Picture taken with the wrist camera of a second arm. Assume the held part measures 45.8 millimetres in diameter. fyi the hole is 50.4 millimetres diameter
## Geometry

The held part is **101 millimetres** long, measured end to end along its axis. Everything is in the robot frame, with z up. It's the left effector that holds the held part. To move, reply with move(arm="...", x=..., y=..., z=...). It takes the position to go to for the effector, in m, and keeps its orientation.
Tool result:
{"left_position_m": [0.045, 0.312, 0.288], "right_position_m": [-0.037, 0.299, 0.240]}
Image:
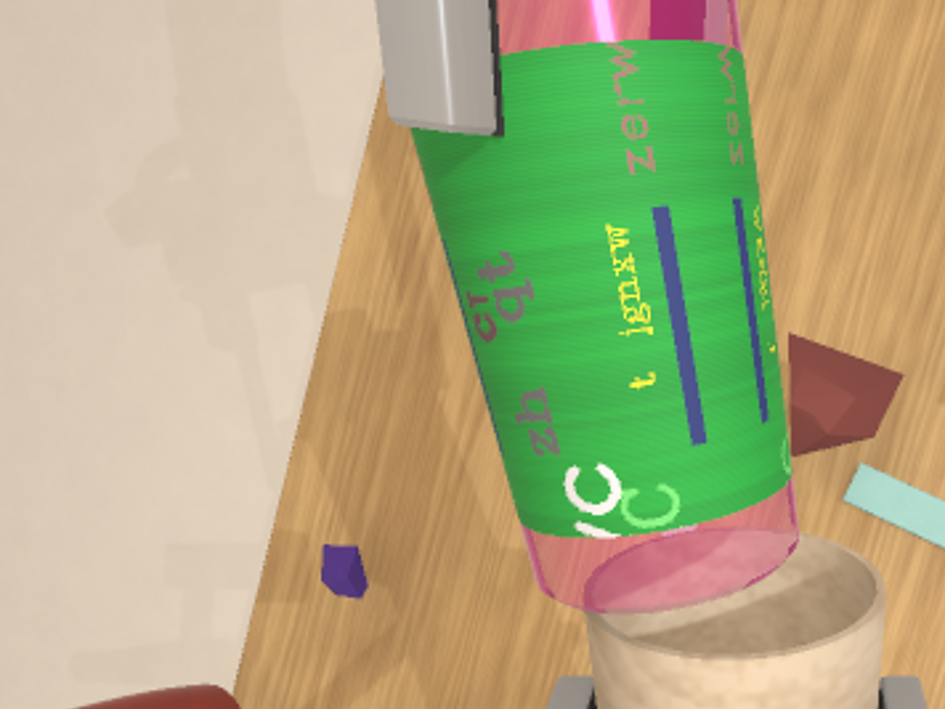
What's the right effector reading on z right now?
0.240
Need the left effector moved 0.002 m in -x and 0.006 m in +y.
move(arm="left", x=0.043, y=0.318, z=0.288)
